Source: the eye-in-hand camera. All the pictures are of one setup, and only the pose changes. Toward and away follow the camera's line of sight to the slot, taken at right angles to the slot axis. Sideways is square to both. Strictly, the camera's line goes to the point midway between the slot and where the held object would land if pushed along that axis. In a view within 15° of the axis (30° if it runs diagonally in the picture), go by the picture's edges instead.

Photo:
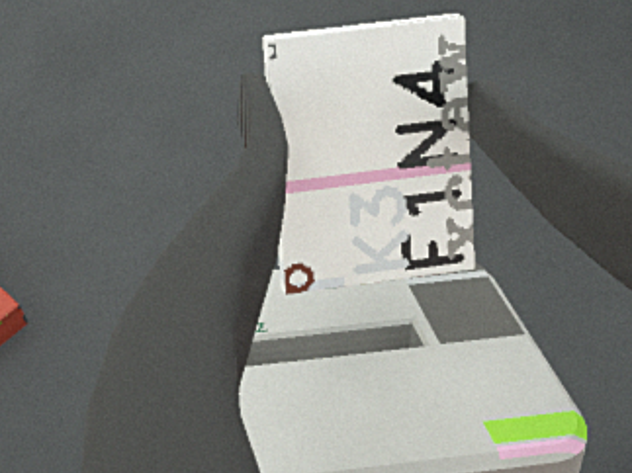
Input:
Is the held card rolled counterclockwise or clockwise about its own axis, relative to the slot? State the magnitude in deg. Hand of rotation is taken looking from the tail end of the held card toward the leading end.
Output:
counterclockwise, 0.6 degrees

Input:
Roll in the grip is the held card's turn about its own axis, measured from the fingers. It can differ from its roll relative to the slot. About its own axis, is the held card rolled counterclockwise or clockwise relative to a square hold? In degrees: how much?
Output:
counterclockwise, 8.5 degrees
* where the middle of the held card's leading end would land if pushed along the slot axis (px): (369, 349)

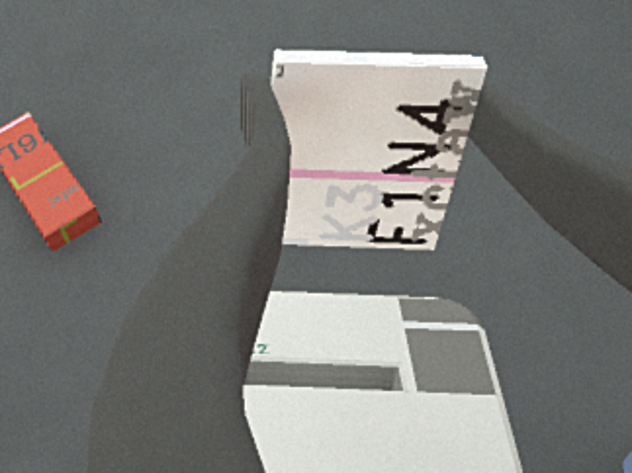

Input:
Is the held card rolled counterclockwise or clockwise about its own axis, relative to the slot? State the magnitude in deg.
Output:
0.0 degrees

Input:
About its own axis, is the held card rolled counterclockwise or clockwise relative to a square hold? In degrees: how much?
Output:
0.0 degrees

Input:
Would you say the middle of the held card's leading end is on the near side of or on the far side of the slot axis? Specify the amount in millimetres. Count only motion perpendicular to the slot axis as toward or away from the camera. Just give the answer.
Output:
0.0 mm
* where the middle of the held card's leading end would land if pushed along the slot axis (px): (313, 373)

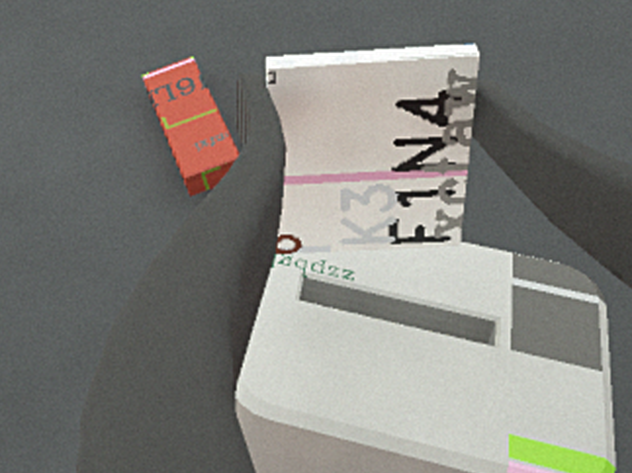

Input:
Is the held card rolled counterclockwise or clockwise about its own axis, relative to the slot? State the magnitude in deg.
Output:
counterclockwise, 14.2 degrees

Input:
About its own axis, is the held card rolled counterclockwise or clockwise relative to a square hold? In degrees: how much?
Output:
clockwise, 0.1 degrees
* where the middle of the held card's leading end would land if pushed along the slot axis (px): (352, 297)

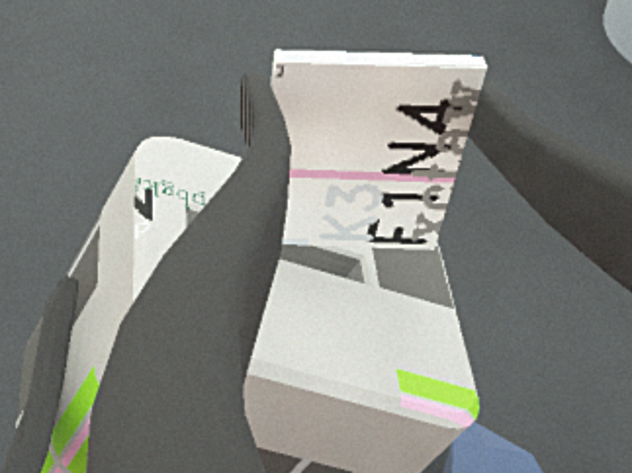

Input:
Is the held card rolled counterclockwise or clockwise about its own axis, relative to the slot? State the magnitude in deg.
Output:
0.0 degrees

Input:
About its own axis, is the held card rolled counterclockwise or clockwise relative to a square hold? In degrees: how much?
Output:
0.0 degrees
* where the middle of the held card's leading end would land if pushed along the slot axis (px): (326, 260)

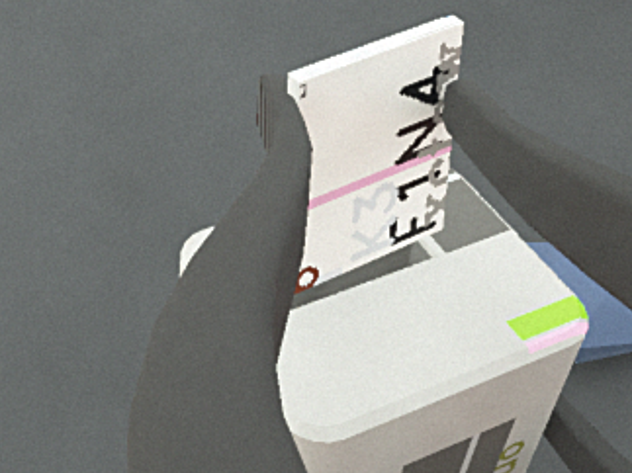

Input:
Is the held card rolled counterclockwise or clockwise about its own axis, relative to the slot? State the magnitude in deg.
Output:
counterclockwise, 4.4 degrees

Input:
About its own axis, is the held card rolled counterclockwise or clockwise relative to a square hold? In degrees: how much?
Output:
counterclockwise, 29.8 degrees

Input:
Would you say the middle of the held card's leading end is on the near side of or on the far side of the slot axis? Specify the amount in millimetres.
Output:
near side, 6.0 mm
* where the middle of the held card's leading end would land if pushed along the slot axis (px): (353, 309)

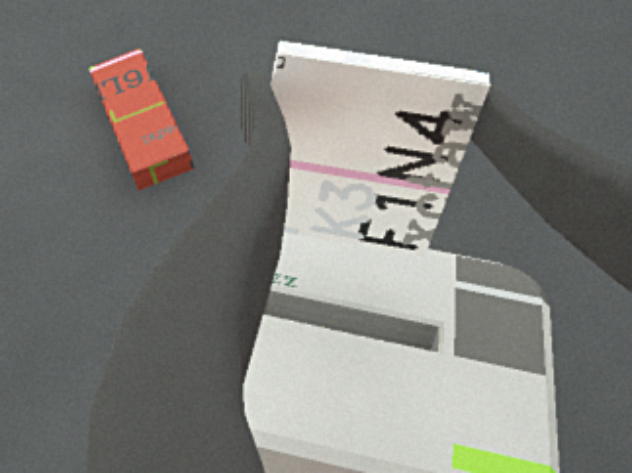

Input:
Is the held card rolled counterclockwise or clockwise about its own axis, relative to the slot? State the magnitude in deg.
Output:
counterclockwise, 3.8 degrees

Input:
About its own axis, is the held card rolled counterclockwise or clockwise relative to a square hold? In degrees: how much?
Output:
clockwise, 8.2 degrees

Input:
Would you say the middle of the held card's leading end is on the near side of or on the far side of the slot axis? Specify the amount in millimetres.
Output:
far side, 5.8 mm
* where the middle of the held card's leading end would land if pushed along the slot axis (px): (323, 276)
